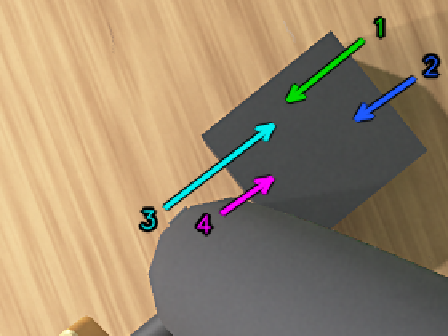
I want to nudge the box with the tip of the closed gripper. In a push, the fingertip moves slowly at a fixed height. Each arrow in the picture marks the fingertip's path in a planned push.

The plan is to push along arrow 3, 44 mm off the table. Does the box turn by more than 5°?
Yes
